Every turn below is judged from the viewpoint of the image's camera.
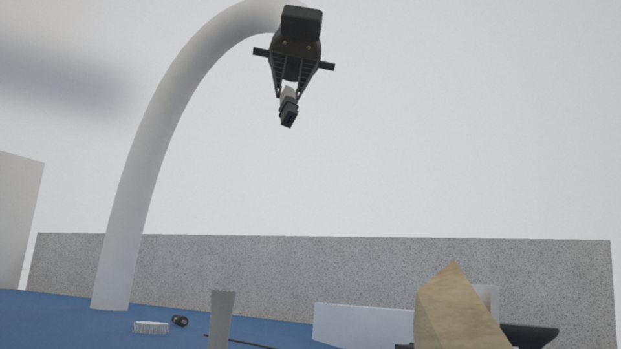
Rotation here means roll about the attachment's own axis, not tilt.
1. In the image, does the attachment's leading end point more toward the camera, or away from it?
toward
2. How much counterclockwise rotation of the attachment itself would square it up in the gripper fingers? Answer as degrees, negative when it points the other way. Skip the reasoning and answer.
15.4
